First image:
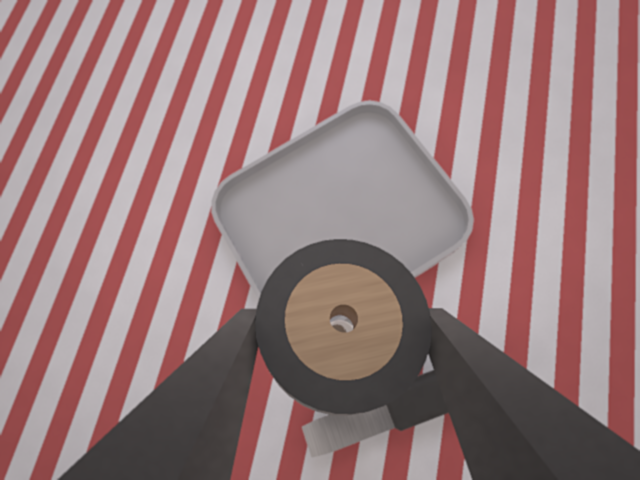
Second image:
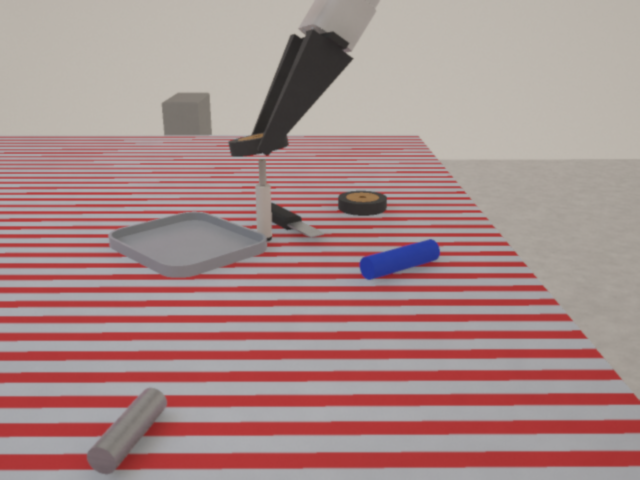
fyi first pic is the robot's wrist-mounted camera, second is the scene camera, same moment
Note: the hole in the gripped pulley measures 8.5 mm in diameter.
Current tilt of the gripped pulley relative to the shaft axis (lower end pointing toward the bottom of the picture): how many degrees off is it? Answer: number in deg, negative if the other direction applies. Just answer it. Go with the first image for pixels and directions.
9
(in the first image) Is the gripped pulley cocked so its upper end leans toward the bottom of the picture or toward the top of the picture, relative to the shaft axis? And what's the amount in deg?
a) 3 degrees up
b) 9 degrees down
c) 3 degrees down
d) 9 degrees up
d
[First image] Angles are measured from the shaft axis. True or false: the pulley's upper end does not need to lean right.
true
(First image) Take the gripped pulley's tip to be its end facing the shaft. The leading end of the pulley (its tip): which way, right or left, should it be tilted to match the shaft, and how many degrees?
Right, 7°
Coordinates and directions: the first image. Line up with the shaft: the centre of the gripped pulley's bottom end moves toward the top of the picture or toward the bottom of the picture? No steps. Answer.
Down
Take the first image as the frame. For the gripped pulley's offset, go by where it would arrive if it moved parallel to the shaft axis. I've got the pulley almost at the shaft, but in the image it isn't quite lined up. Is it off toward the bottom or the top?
top
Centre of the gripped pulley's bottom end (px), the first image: [340, 328]
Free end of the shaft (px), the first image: [337, 333]
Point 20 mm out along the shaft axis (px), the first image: [334, 329]
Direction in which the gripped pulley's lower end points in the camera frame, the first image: [-0.04, 0.43, 0.90]
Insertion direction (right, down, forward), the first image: [0.08, 0.28, 0.95]
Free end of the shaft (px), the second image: [262, 159]
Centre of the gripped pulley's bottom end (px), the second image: [260, 150]
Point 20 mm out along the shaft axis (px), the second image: [261, 137]
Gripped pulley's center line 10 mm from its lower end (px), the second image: [257, 139]
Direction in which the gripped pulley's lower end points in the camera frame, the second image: [0.18, 0.95, 0.27]
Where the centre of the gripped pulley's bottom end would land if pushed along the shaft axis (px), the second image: [260, 159]
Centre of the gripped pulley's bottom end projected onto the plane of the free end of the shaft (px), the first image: [341, 329]
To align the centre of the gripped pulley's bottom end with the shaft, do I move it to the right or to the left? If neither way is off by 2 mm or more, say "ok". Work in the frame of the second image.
ok
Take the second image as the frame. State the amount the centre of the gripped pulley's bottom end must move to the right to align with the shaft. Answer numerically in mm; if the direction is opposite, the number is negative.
1.4
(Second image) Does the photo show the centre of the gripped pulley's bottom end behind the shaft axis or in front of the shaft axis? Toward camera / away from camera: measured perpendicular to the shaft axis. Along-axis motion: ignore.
Behind
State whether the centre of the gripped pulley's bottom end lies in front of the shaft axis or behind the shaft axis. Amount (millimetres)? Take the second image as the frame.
1.1 mm behind
